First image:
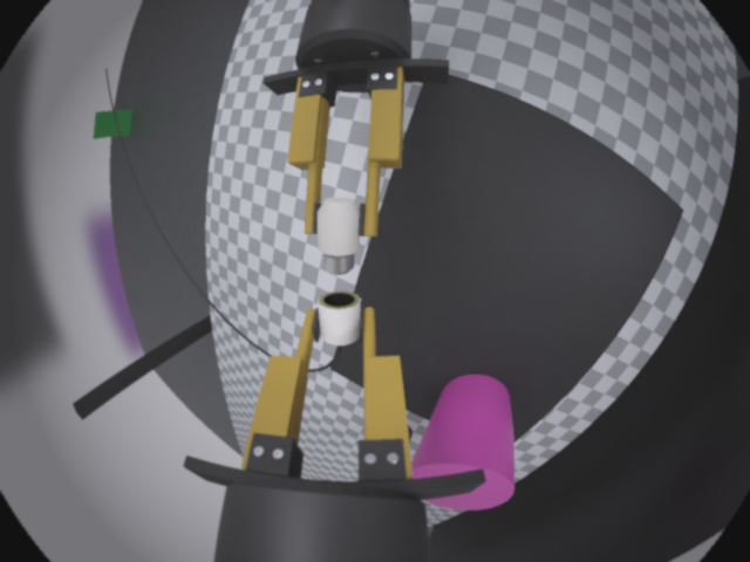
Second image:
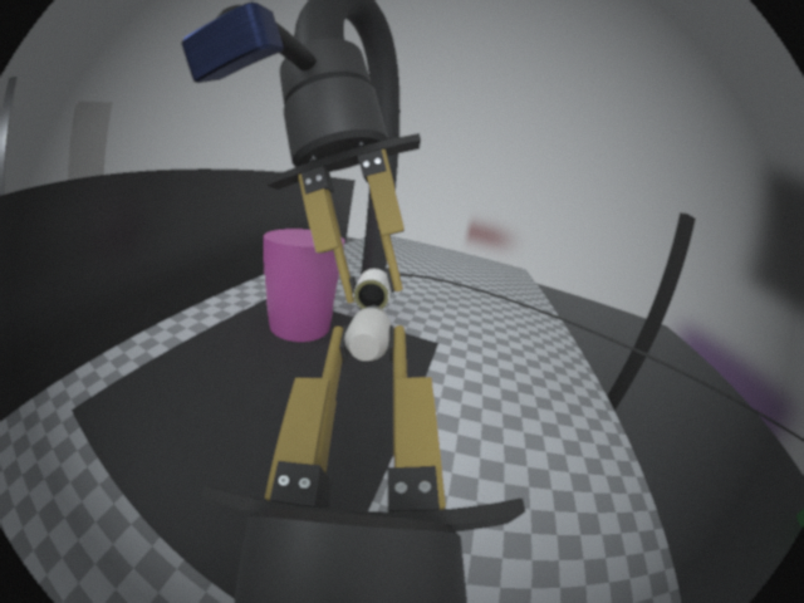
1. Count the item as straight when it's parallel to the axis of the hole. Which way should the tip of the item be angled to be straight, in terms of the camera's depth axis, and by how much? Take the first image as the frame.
Toward the camera, 5°
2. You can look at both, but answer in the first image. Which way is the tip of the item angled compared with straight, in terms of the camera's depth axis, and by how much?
Away from the camera, 5°
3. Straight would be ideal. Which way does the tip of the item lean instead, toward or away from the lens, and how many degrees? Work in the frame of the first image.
Away from the lens, 5°
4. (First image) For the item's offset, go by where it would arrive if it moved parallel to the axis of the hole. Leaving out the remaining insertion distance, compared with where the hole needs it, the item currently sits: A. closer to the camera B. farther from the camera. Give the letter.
B
